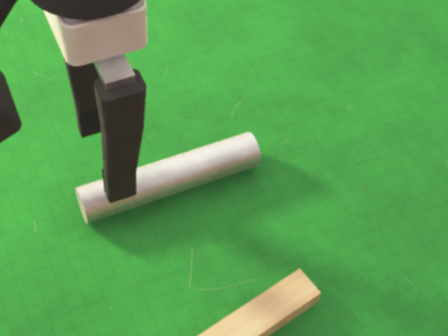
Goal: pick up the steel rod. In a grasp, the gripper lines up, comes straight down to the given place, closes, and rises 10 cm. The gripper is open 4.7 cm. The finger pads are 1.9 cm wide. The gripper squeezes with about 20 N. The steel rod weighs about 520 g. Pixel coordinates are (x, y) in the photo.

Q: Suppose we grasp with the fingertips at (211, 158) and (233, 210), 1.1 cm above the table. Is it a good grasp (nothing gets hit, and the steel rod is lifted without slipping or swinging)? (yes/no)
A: no
